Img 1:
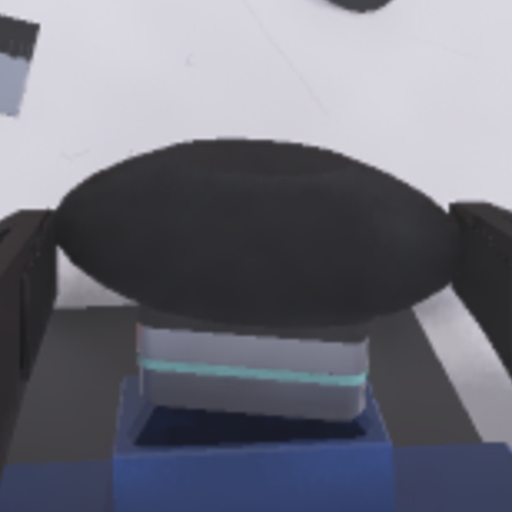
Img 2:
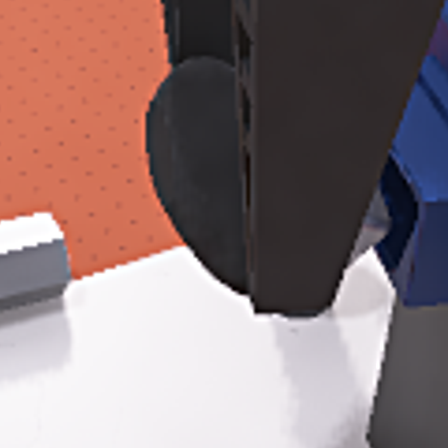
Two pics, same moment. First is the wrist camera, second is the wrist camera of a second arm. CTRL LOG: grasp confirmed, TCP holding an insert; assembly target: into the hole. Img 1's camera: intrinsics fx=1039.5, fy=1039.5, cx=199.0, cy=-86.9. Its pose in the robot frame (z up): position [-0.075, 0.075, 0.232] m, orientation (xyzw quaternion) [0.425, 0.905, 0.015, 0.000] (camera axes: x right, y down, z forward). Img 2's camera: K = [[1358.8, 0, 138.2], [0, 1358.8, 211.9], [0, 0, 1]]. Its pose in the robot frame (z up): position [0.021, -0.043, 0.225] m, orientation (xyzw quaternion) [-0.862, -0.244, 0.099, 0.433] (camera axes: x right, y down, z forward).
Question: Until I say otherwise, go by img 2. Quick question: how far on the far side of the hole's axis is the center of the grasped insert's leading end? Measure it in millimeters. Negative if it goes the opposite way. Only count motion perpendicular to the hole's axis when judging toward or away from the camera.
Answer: 1.9

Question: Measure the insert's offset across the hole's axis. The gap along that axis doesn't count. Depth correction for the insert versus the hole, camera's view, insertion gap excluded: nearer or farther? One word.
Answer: nearer

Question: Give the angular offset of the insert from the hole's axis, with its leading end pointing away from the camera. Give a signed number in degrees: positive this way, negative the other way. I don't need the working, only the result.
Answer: 11

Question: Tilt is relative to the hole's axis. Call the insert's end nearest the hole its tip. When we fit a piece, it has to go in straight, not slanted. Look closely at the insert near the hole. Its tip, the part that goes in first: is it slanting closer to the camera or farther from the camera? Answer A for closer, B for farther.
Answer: B

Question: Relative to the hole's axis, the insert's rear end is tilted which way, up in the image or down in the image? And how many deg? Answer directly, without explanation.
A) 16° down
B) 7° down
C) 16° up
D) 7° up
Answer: C

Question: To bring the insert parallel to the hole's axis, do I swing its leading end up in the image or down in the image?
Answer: up

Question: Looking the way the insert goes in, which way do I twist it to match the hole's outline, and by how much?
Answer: Counterclockwise, 7°

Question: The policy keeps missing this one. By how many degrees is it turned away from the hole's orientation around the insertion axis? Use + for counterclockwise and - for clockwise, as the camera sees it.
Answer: -7°
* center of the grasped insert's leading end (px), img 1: (253, 369)
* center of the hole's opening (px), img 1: (247, 406)
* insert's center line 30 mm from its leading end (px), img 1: (256, 173)
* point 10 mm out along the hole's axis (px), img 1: (244, 328)
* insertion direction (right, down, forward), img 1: [0.04, 1.00, 0.03]
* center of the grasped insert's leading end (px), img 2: (348, 197)
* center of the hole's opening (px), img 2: (376, 190)
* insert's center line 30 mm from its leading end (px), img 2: (173, 156)
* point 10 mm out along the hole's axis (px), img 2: (314, 195)
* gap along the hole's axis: 3.9 mm
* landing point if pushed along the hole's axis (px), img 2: (372, 195)
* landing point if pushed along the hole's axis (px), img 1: (254, 399)
